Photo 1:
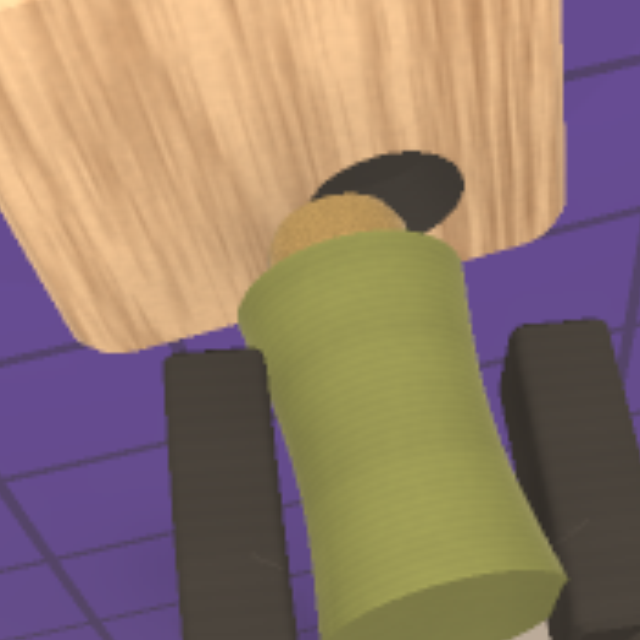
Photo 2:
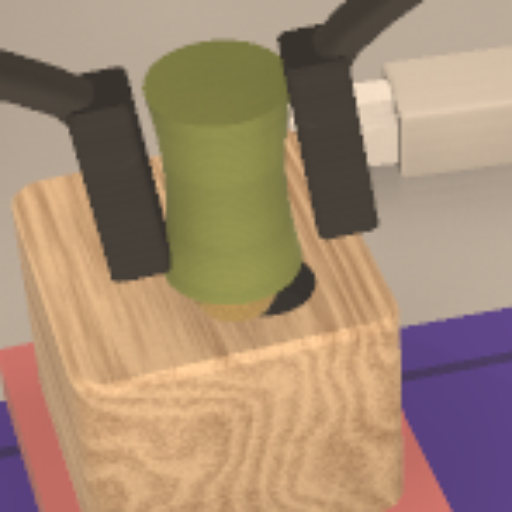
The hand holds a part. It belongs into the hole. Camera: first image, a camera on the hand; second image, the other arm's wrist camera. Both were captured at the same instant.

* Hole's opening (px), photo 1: (385, 203)
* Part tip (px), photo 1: (332, 230)
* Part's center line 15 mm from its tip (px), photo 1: (387, 423)
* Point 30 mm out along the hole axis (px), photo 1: (514, 613)
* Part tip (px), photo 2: (235, 297)
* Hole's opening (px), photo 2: (266, 283)
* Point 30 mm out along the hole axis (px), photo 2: (250, 60)
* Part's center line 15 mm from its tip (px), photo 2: (226, 190)
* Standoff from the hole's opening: 0.2 mm
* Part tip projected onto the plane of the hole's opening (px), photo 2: (235, 298)
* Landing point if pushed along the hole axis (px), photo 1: (331, 228)

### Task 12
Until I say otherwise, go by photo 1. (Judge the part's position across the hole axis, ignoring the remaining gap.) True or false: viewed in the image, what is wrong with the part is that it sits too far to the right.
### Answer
False

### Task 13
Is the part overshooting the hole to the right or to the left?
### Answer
left

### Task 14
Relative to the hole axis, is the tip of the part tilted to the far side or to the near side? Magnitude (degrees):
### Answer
Near side, 0.2 degrees

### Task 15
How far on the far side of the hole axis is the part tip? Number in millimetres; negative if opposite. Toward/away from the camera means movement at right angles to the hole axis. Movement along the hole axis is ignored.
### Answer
1.2

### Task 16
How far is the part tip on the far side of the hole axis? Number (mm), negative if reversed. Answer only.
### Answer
1.2
